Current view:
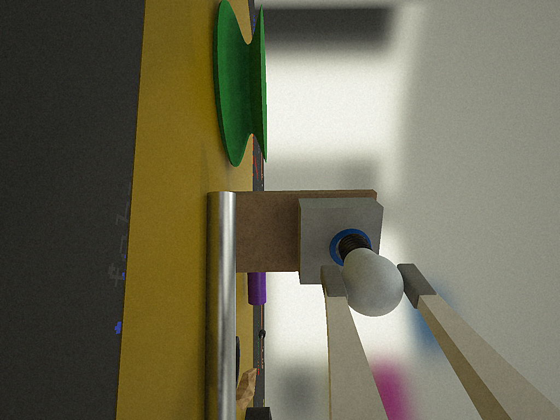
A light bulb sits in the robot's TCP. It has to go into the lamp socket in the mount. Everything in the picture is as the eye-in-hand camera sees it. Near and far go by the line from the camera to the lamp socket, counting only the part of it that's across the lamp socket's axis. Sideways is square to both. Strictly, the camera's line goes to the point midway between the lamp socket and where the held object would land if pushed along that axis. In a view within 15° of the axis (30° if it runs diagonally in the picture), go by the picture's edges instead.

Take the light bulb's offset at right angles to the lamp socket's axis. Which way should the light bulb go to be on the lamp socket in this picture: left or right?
left

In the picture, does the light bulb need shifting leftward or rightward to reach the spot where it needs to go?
It needs shifting leftward.

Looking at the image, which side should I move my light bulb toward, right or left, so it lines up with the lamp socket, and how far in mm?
Left, 2 mm

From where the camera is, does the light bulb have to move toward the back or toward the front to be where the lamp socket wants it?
back

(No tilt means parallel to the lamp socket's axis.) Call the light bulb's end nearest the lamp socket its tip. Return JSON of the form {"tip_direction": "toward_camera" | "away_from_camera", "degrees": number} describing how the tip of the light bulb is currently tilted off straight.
{"tip_direction": "toward_camera", "degrees": 4}

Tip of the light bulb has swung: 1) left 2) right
2
